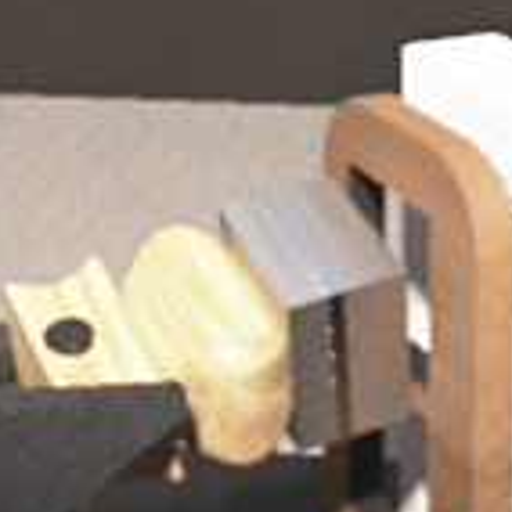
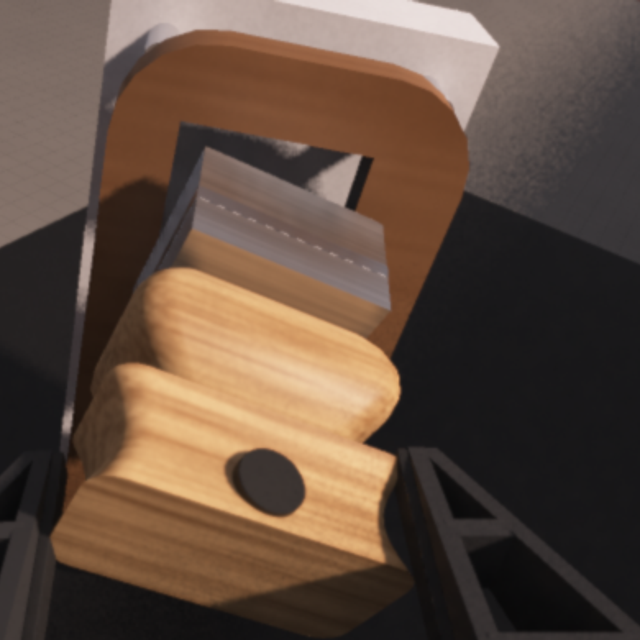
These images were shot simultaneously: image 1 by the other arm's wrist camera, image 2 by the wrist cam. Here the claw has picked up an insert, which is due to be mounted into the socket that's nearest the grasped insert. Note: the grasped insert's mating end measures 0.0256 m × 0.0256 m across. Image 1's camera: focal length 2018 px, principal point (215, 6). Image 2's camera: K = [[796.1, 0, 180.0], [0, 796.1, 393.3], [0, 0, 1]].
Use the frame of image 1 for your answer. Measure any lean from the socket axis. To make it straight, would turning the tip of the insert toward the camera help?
No
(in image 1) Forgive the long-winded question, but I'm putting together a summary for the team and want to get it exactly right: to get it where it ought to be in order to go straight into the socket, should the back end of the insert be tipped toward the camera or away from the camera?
Toward
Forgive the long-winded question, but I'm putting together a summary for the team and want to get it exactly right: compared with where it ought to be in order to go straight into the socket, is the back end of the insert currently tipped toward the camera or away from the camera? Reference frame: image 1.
Away
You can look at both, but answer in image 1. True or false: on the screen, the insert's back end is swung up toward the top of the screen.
False
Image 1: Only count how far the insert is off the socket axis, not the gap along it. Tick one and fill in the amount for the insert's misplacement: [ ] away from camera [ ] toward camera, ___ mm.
Away from camera, 1.0 mm
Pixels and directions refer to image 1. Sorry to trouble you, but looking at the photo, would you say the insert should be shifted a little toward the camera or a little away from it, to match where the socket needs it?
toward
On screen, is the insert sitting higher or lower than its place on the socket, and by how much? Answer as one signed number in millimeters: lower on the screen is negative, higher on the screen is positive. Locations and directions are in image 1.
-2.4 mm
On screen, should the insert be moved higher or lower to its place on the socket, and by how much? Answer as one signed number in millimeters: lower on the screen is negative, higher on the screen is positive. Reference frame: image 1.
+2.4 mm
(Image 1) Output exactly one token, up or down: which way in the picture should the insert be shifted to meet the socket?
up
